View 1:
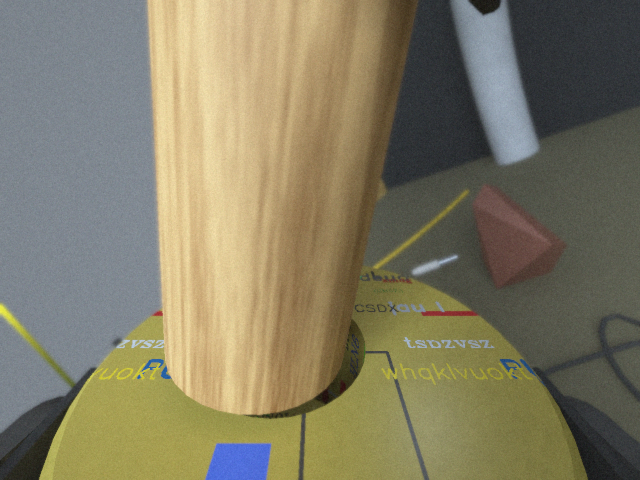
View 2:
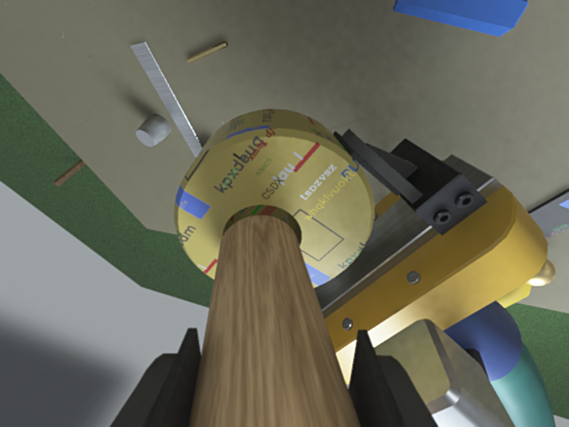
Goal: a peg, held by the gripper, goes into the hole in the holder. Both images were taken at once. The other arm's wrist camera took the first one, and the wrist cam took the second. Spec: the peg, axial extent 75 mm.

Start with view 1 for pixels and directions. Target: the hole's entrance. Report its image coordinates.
[282, 341]
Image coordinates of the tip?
[260, 336]
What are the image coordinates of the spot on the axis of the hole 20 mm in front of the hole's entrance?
[277, 229]
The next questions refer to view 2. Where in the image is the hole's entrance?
[262, 238]
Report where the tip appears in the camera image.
[259, 250]
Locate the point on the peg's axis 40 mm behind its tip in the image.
[268, 357]
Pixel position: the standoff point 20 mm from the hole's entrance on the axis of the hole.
[261, 282]
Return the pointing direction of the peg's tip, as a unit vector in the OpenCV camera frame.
[-0.12, -0.41, 0.90]
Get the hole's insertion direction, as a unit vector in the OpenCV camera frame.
[-0.05, -0.52, 0.85]
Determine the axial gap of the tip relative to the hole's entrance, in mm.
2 mm
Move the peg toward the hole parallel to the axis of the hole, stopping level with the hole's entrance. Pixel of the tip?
[259, 246]
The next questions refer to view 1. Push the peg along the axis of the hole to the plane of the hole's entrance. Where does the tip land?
[261, 346]
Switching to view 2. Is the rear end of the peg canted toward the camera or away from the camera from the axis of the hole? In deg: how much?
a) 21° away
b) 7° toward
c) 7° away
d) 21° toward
b
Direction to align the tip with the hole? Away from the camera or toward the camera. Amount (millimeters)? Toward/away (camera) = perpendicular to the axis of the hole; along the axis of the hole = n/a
toward, 4 mm
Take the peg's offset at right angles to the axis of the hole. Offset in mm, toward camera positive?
-4 mm
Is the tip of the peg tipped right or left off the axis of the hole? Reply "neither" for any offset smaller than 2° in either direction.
left
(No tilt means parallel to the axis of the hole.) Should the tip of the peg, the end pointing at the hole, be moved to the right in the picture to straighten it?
Yes
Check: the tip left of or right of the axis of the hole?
left
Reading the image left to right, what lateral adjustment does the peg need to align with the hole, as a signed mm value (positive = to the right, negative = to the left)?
+1 mm
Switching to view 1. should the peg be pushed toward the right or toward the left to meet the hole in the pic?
toward the right
